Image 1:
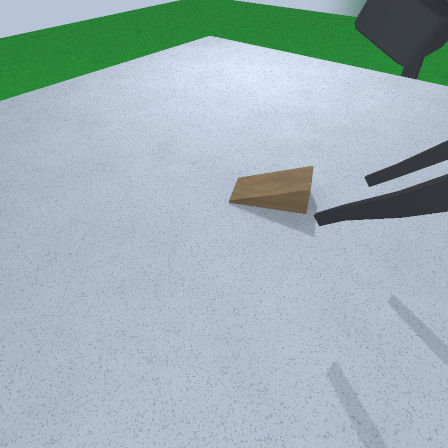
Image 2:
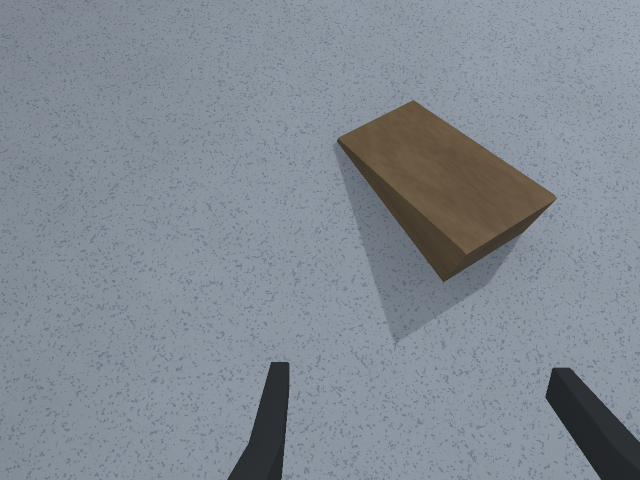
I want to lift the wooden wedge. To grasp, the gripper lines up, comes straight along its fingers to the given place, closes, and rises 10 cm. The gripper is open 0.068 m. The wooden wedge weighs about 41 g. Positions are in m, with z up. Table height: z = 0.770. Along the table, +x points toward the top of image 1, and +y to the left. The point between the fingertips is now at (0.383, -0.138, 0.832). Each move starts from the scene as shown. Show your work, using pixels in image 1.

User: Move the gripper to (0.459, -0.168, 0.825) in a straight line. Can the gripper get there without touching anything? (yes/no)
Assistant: Path of the gripper's tip: (344, 199) to (353, 157)
Height above the table: 0.062 m to 0.055 m
Nothing is in the way.
Answer: yes

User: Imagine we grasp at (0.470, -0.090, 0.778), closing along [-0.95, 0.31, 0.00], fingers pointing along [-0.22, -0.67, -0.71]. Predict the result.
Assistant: Open fingertips: (264, 208) and (276, 173)
Their height above the table: 0.008 m
Way in: clear.
The fingers overlap it by 0.013 m from their tips.
Width at the pads: 0.046 m
Once gripped, the pads press on it head-on.
Weight: about 41 g
Center of mass: (281, 189)
The pads can hold that.
Answer: It's held firmly, and lifts cleanly.

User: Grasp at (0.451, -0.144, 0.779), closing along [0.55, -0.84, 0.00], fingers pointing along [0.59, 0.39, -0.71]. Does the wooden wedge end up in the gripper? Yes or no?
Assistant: Open fingertips: (298, 210) and (344, 188)
Their height above the table: 0.009 m
Way in: clear.
The fingers overlap it by 0.006 m from their tips.
They only catch its edge, so the first finger pushes it aside.
Answer: No
